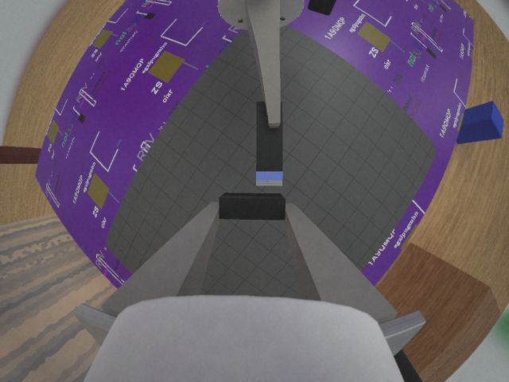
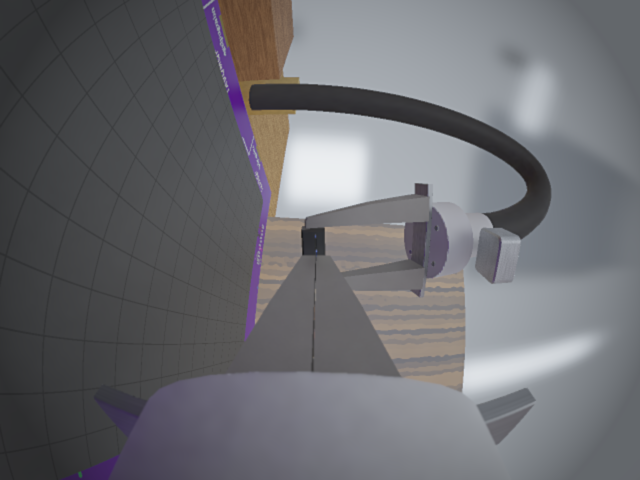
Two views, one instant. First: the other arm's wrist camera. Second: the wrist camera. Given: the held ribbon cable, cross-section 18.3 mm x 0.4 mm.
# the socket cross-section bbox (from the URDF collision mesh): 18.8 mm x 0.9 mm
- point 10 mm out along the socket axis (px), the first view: (260, 180)
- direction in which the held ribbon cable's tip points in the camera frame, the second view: [-0.02, -0.27, 0.96]
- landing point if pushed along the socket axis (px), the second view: (316, 243)
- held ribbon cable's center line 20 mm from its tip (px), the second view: (315, 254)
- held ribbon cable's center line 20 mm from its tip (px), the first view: (269, 157)
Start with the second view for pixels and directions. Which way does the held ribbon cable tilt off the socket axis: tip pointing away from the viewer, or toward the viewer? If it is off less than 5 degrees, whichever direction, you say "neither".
neither
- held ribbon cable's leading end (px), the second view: (315, 245)
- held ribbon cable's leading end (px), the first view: (269, 185)
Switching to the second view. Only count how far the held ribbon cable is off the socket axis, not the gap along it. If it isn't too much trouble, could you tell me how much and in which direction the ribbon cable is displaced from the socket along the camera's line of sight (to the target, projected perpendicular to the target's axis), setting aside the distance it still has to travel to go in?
6 mm toward the camera
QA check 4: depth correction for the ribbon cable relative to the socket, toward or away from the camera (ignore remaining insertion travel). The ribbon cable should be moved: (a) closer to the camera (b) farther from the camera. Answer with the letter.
b
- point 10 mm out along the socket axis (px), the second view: (315, 254)
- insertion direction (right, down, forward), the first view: [-0.01, 0.99, 0.11]
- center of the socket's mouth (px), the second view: (315, 250)
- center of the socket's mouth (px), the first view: (260, 194)
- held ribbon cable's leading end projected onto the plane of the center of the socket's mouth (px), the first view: (269, 195)
